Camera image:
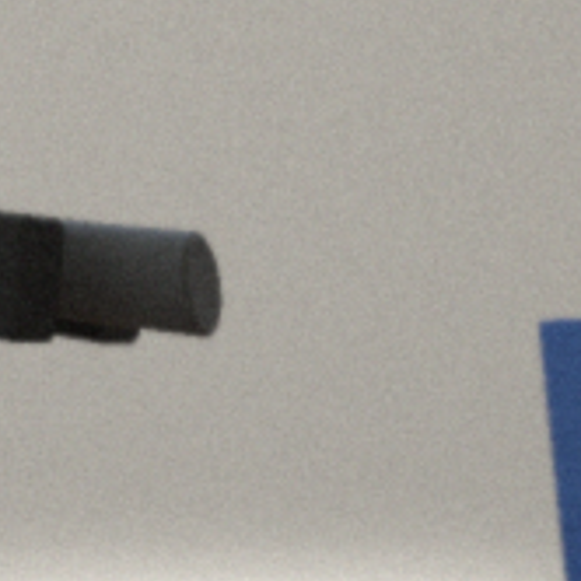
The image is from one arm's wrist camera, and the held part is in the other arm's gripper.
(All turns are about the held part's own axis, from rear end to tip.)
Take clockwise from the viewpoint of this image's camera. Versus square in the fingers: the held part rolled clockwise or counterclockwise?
counterclockwise
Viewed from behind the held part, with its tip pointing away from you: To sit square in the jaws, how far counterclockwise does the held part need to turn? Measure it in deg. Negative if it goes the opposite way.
25
